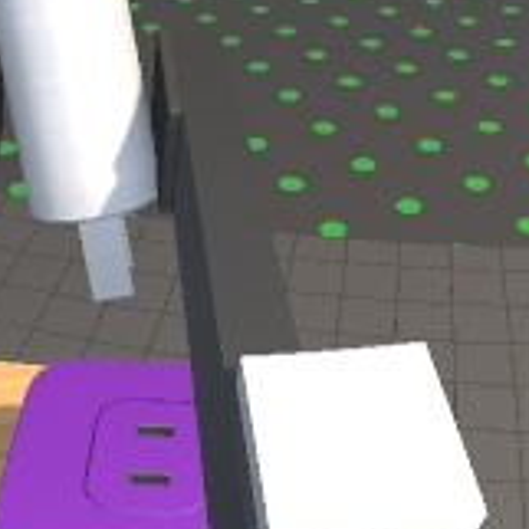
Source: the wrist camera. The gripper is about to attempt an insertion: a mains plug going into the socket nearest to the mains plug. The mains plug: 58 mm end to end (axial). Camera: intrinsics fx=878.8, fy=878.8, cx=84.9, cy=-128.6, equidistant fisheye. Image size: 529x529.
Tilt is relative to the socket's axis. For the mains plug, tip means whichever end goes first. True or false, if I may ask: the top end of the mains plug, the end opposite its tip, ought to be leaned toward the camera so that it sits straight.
True
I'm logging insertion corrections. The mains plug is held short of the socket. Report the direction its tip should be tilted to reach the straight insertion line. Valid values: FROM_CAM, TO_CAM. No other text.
FROM_CAM
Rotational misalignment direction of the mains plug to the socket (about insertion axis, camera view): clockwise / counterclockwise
counterclockwise
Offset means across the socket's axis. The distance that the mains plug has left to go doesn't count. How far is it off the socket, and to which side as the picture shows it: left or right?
6 mm to the left
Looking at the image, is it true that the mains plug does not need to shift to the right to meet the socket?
No
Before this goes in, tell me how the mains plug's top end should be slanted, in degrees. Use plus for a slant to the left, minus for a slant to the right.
-9.3°
